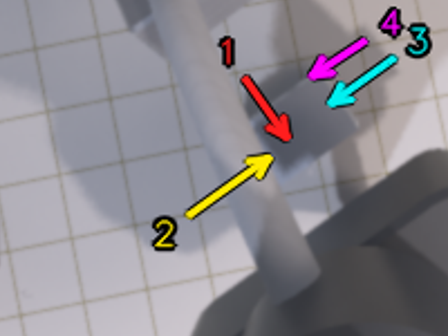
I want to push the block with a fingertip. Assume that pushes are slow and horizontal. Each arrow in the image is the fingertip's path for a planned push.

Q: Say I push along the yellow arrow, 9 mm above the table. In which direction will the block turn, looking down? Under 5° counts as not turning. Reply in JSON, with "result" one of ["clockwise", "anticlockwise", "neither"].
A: {"result": "neither"}
